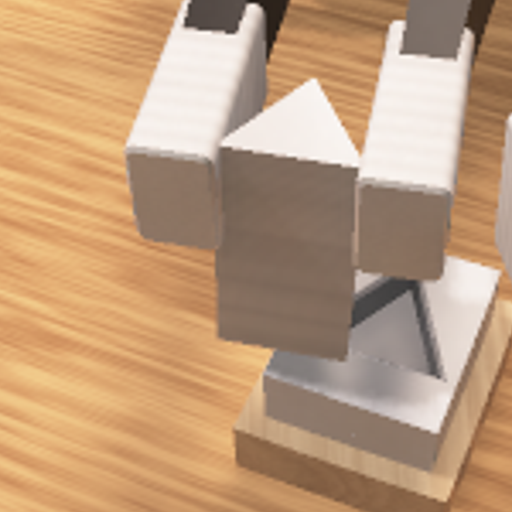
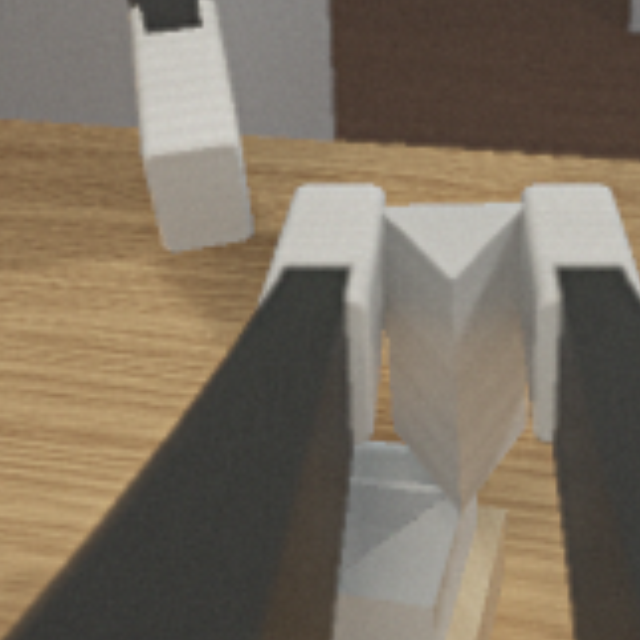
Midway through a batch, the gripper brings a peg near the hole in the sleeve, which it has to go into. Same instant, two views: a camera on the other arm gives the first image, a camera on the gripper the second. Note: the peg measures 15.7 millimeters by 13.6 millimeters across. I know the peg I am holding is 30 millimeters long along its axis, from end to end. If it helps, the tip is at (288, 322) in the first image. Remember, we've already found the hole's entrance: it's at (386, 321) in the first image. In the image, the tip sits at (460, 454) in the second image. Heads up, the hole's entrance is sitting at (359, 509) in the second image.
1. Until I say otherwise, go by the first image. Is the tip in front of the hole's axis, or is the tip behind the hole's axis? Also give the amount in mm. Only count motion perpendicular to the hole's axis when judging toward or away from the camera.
in front, 3.0 mm

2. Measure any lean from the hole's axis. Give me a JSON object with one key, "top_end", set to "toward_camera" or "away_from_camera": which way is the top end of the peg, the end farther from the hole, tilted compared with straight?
{"top_end": "away_from_camera"}

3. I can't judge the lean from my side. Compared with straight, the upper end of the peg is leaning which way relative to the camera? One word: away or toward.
away

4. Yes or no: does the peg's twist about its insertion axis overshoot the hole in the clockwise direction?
No

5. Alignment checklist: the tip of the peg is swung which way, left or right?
left

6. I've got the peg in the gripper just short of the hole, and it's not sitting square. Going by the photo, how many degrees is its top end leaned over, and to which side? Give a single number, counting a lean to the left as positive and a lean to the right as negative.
-3°
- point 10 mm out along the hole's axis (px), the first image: (389, 273)
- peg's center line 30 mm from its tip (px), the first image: (298, 132)
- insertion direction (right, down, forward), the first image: [0.07, 0.70, 0.71]
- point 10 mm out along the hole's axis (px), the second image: (356, 434)
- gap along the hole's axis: 3.8 mm
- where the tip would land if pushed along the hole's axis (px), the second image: (460, 482)
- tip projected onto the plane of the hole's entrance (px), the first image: (289, 340)
